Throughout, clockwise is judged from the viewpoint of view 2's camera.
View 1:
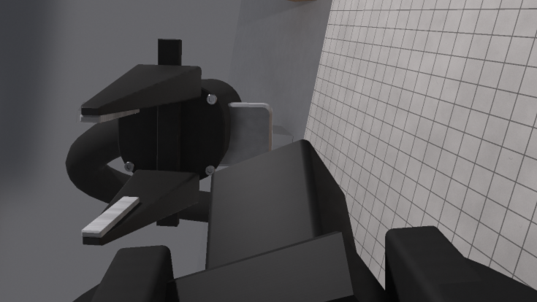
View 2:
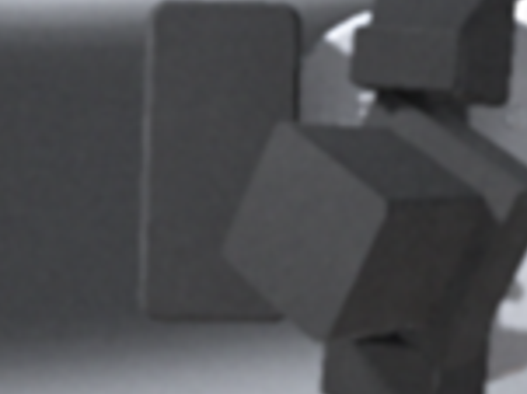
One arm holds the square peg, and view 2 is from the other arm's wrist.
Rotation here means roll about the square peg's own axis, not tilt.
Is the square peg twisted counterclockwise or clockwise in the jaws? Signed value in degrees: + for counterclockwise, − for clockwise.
-26
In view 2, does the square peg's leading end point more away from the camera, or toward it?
toward
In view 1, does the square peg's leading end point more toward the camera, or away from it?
away
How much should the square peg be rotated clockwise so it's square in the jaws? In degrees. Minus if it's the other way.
-26
